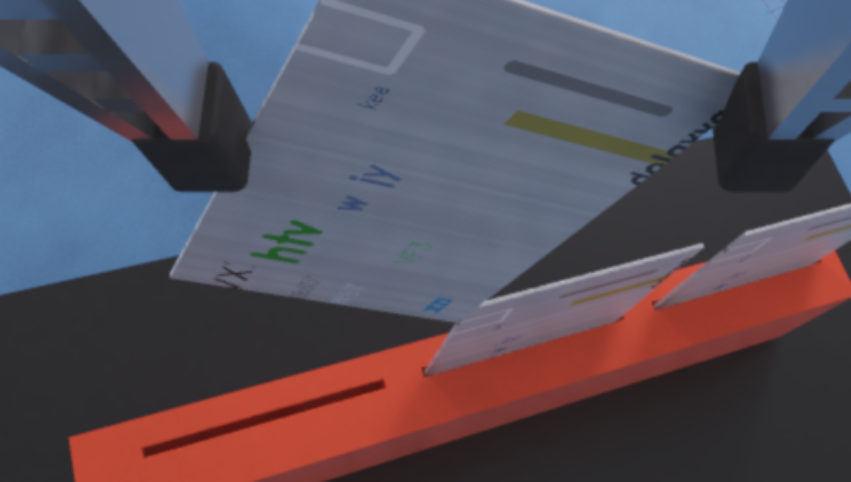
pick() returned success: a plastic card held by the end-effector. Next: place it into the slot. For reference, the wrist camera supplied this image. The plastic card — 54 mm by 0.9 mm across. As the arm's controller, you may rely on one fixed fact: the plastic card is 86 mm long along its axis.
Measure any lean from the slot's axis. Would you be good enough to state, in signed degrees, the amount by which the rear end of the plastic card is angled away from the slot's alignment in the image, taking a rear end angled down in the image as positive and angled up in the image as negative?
-5°

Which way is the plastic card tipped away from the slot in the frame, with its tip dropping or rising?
dropping

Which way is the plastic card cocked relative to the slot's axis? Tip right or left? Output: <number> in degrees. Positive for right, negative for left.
-15

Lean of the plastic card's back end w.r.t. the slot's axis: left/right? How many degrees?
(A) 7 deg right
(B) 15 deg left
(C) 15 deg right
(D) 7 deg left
C

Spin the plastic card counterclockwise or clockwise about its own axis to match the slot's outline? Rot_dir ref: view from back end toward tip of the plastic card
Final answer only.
Counterclockwise

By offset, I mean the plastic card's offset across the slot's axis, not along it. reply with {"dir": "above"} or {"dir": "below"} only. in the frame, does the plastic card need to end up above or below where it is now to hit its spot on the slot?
{"dir": "below"}

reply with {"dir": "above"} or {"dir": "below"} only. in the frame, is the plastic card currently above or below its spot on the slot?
{"dir": "above"}

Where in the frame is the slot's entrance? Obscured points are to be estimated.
(269, 416)

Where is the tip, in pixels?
(322, 299)

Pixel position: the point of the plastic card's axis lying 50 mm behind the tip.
(441, 172)

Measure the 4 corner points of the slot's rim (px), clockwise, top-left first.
(142, 447), (383, 379), (385, 388), (144, 458)

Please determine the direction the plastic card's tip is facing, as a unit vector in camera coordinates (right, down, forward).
[-0.46, 0.48, 0.75]

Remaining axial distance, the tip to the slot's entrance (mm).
Can't tell exactly when looking along the axis: roughly 49 to 72 mm. A look from the side would settle it.

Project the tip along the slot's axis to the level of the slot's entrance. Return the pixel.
(308, 374)
